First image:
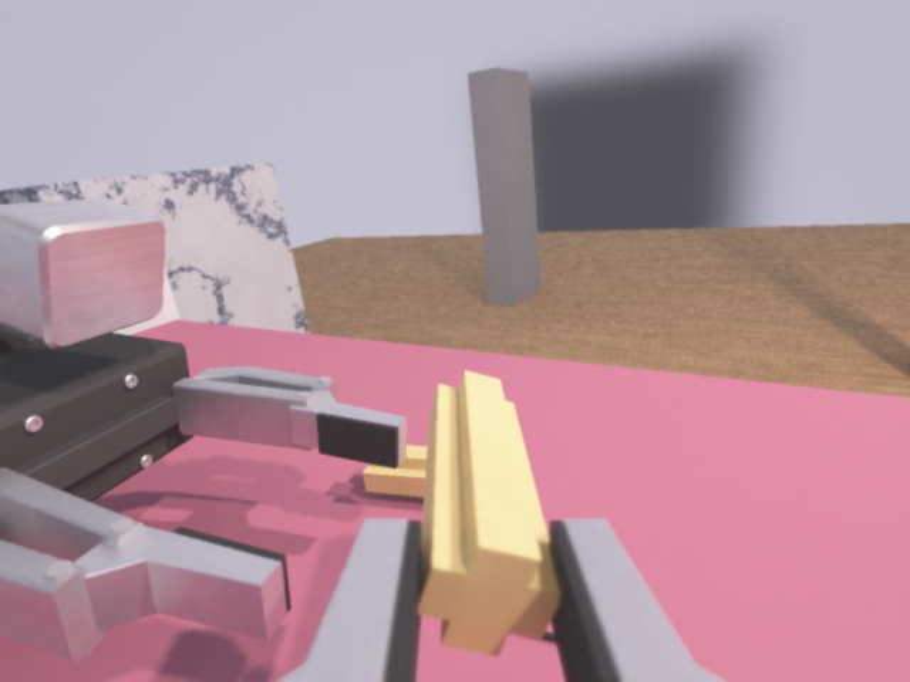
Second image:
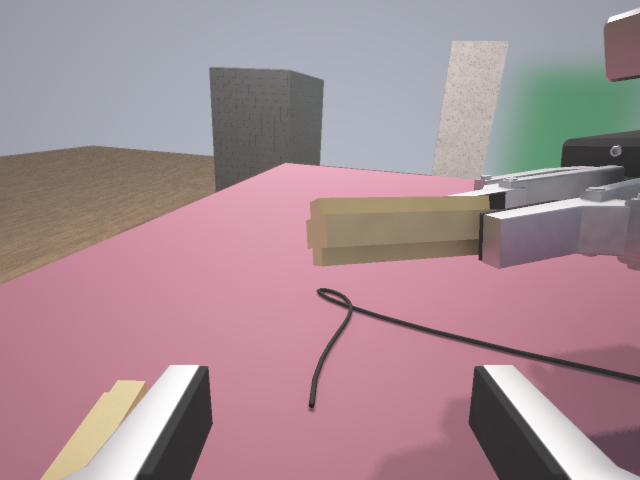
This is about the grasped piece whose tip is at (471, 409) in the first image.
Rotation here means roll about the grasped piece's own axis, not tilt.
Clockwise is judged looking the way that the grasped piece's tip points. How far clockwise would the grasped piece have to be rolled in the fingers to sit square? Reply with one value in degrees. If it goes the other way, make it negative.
-16
